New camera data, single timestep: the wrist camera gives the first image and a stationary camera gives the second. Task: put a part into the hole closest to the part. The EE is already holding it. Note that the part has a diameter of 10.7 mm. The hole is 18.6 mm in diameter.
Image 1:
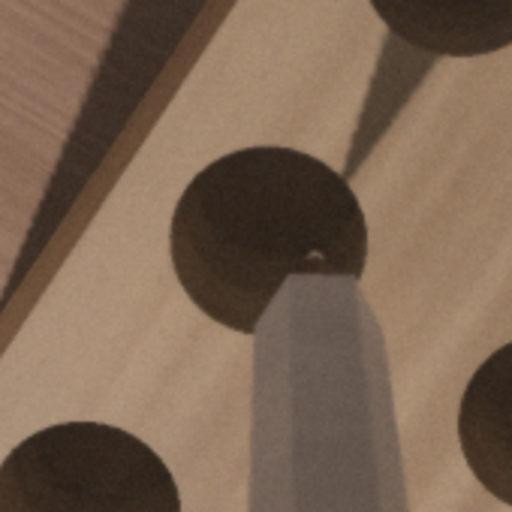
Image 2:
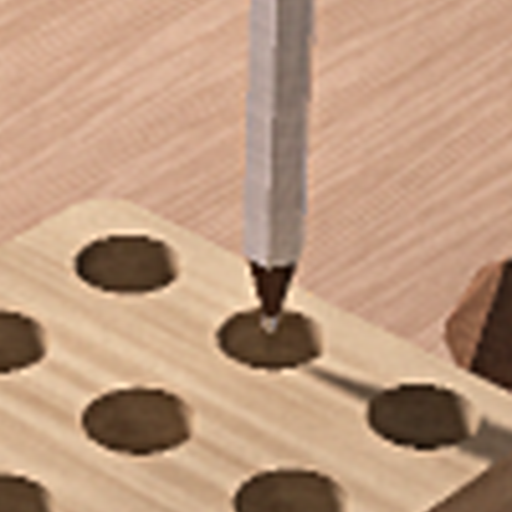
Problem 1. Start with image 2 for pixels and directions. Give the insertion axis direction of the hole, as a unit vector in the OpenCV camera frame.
[-0.07, 0.77, 0.64]
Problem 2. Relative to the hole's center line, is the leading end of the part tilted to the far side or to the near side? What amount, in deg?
Far side, 2.8 degrees
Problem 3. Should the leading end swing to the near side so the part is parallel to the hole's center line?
Yes
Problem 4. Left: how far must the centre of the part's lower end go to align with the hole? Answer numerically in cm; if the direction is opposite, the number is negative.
-0.03
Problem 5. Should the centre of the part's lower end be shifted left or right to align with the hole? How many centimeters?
Right, 0.03 cm
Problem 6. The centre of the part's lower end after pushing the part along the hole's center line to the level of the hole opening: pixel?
[269, 353]
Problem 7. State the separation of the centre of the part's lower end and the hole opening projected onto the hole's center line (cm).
0.44 cm
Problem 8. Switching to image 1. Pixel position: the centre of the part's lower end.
[315, 257]
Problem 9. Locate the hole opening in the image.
[268, 241]
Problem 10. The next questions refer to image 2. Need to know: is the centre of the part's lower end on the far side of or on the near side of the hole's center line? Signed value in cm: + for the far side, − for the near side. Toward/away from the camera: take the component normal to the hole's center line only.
-0.45
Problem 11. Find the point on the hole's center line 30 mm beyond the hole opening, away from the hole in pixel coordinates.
[276, 184]
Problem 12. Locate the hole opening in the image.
[272, 338]
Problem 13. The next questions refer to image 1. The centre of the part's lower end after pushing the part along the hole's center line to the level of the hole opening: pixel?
[316, 239]
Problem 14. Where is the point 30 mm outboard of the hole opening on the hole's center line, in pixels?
[248, 380]
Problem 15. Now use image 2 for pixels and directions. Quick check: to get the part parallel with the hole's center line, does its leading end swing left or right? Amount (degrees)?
Right, 0.4 degrees
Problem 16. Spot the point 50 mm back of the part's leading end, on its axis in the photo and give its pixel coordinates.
[280, 73]
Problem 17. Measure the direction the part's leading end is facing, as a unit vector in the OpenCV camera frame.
[-0.08, 0.74, 0.67]
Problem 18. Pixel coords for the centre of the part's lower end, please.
[270, 331]
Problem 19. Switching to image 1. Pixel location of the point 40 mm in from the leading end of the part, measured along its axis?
[326, 460]
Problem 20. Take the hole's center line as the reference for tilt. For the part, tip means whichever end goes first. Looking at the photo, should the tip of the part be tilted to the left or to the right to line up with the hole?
To the right.
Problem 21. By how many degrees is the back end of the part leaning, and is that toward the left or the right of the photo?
2.6°, toward the right.
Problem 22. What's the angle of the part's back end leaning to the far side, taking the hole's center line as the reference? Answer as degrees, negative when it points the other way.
-1.0
